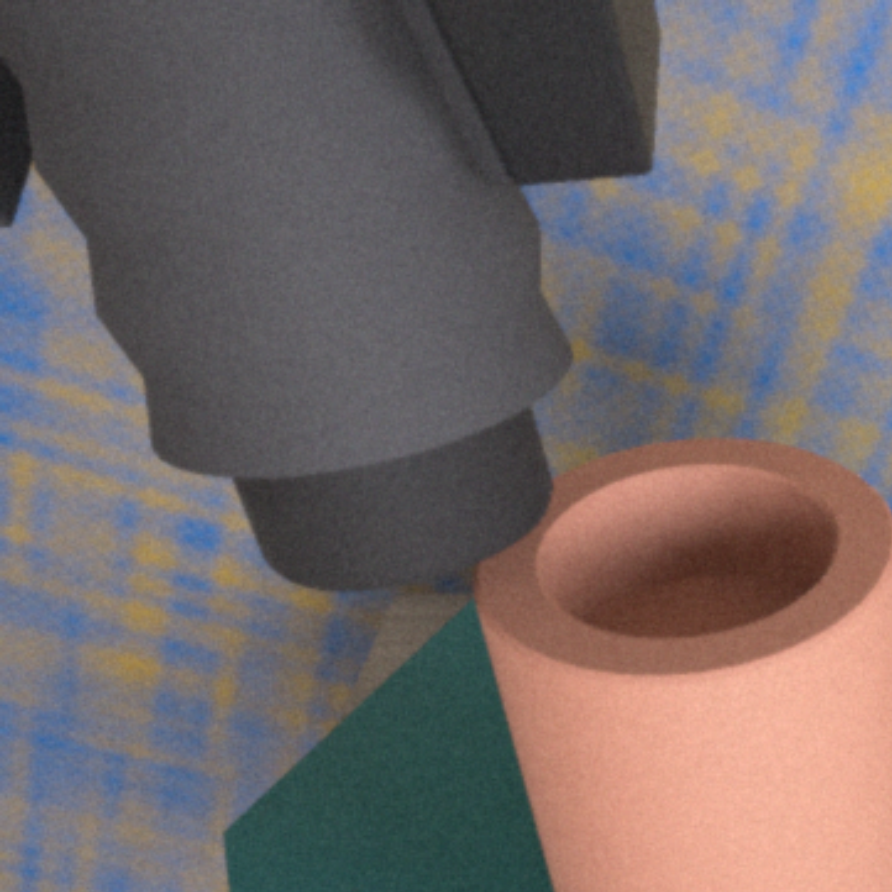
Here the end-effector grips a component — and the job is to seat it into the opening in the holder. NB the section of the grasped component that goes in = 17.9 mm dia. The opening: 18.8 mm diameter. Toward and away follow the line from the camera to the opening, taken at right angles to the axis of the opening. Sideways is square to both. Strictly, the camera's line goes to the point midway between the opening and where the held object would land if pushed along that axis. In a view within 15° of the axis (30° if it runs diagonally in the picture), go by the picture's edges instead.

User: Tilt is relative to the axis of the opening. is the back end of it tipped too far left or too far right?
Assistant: left
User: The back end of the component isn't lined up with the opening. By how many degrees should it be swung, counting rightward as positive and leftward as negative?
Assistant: +3°
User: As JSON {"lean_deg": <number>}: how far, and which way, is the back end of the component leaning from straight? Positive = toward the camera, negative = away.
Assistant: {"lean_deg": -9}
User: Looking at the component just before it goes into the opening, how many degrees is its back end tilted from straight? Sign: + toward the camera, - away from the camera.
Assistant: -9°
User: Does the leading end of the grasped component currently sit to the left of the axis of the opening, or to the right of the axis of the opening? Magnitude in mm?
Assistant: 16.4 mm left
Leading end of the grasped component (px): x=414, y=525
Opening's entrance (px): x=689, y=545
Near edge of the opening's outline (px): x=718, y=629
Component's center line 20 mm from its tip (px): x=313, y=221
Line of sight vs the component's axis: 67°
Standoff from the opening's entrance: 1.5 mm
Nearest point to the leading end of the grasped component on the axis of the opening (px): x=686, y=526
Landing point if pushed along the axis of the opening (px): x=420, y=544
